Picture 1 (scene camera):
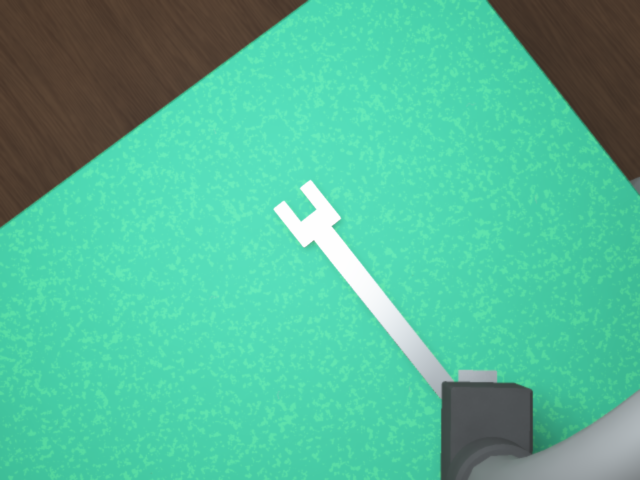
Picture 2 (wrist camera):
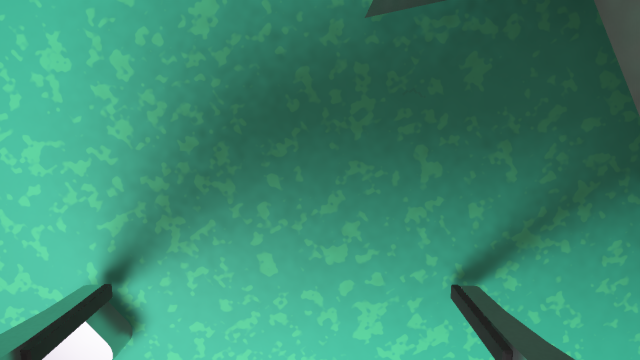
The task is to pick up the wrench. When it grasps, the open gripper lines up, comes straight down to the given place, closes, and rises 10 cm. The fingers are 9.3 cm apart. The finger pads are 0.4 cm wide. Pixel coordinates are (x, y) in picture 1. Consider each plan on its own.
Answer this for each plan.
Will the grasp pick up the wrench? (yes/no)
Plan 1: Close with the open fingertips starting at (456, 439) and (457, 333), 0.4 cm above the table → no
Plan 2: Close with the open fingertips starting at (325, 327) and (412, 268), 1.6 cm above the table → no
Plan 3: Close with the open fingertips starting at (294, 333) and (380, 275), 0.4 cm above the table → yes
